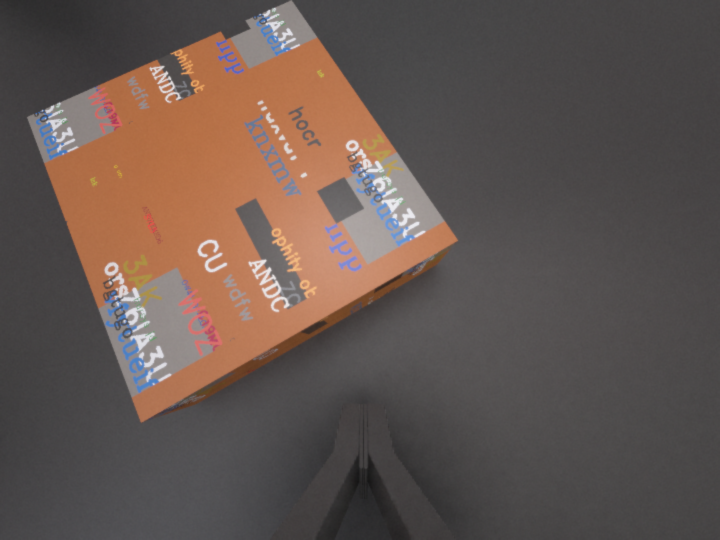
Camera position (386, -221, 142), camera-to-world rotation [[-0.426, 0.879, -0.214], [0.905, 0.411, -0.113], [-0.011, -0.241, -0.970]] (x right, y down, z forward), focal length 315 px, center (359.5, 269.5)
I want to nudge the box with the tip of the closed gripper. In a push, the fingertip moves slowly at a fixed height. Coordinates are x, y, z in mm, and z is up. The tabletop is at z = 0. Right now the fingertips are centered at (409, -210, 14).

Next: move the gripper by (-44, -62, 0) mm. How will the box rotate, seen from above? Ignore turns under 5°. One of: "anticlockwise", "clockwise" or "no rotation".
no rotation

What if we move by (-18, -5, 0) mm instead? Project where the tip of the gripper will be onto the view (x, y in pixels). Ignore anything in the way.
(370, 366)

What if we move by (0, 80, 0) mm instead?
(575, 527)

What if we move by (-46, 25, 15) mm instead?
(483, 331)
